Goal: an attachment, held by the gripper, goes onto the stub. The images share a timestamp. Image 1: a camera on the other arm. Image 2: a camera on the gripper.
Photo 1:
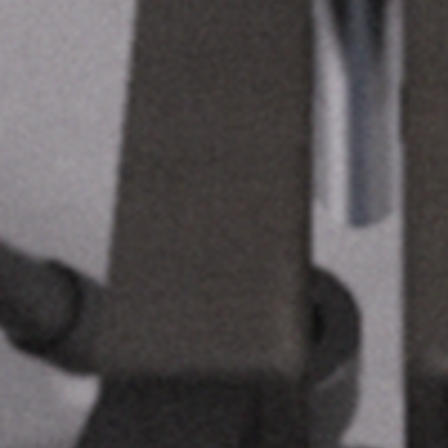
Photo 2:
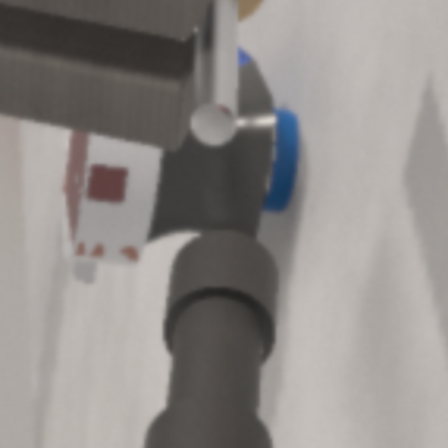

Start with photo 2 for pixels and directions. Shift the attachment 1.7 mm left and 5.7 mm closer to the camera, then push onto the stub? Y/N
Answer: No. Swing the attachment's back end 2° right, pivoting on its leading end. Then make that move, and slide it straight on.
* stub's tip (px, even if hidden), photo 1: (360, 197)
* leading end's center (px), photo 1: (285, 324)
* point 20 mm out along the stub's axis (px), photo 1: (361, 336)
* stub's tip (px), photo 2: (213, 126)
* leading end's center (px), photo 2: (224, 275)
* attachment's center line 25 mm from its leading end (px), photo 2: (211, 422)
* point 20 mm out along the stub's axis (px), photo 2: (210, 216)
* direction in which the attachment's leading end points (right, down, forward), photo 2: [0.03, -0.63, 0.78]
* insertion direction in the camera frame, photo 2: [0.00, -0.61, 0.79]
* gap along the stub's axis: 22.3 mm
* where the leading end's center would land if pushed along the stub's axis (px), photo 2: (227, 172)
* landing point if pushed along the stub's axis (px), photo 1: (276, 169)
